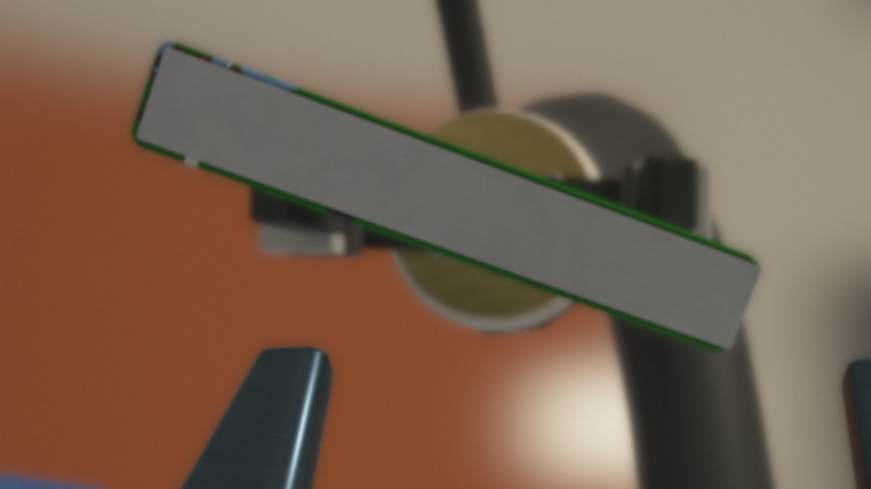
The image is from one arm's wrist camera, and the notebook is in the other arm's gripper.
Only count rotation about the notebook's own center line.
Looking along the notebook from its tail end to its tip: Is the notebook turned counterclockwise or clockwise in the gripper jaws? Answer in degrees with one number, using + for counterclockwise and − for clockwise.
+19
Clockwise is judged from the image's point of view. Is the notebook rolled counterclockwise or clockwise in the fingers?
Clockwise
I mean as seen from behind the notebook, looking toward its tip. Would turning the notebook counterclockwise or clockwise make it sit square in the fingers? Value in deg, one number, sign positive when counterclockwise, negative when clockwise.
-19
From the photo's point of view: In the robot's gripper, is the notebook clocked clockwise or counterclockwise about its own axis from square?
Clockwise
